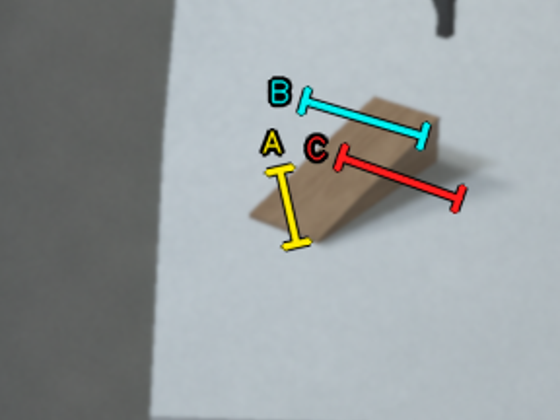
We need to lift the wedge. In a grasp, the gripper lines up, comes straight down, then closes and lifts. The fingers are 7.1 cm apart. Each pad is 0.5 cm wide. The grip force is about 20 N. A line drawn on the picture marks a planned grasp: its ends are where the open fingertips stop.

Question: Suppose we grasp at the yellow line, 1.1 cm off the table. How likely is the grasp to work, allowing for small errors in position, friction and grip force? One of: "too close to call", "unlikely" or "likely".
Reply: unlikely
